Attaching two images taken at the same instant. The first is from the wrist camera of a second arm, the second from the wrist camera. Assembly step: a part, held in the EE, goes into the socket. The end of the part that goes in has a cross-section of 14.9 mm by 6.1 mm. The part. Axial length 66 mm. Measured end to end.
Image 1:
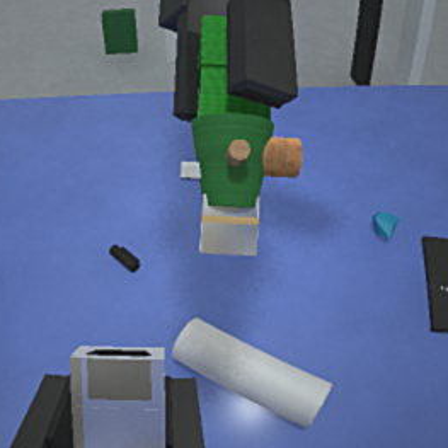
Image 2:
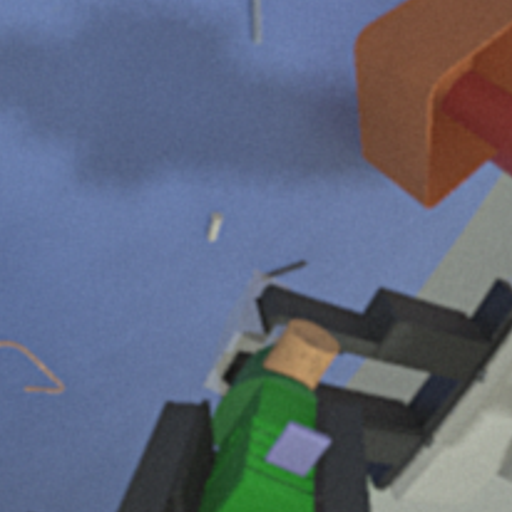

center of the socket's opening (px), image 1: (119, 352)
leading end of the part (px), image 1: (227, 254)
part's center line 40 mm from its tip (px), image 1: (233, 108)
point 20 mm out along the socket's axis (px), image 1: (118, 277)
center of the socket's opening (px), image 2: (240, 370)
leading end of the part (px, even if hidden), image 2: (277, 346)
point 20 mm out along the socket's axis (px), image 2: (230, 410)
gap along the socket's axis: 25.5 mm
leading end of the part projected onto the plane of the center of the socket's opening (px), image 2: (285, 299)
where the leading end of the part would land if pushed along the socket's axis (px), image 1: (229, 350)

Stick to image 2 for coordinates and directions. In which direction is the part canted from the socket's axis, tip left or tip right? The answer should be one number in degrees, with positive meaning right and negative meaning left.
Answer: -1

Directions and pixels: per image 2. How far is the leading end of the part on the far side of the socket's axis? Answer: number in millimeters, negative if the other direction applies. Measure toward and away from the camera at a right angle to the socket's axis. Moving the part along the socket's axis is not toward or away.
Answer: -26.8

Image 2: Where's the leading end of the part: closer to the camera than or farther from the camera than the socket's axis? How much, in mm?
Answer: closer, 26.8 mm

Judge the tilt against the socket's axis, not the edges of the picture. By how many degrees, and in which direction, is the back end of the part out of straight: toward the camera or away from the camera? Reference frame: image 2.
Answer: 5°, toward the camera
